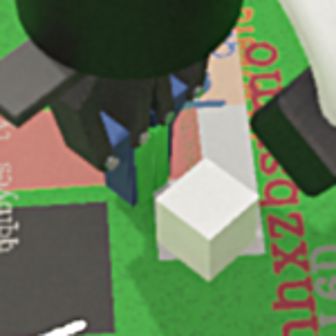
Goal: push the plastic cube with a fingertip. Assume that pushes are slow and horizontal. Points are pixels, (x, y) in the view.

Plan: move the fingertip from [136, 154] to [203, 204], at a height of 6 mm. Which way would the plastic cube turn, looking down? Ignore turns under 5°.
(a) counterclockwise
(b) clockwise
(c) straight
b
